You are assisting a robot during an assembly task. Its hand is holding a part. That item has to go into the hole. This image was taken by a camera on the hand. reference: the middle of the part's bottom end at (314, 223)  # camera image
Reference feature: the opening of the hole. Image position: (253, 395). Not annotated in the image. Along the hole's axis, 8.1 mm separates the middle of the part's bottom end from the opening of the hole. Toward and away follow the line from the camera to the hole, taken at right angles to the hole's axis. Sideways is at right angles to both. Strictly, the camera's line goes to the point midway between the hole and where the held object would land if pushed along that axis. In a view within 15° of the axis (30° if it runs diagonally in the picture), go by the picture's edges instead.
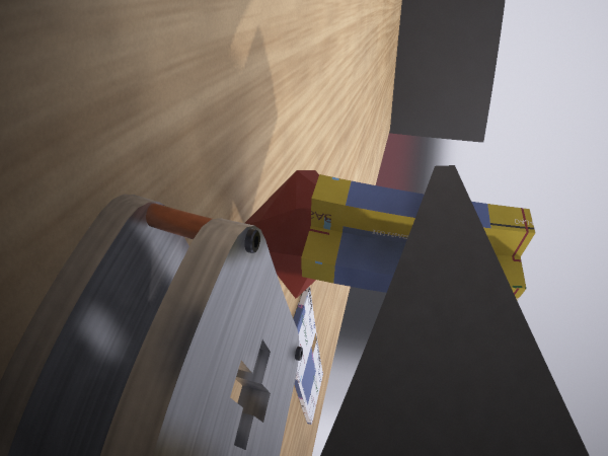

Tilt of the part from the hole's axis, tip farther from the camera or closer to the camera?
Closer
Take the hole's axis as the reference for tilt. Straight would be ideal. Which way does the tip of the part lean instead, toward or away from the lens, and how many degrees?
Toward the lens, 6°
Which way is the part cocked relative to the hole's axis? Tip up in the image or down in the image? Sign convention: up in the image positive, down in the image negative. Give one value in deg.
2
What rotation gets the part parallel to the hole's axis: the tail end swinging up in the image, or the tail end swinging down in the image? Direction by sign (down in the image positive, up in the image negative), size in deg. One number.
-2
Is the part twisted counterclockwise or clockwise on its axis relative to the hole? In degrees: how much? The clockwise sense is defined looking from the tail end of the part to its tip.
Clockwise, 1 deg
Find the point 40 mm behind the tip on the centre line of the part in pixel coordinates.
(488, 251)
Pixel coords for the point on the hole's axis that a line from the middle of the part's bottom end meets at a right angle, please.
(289, 404)
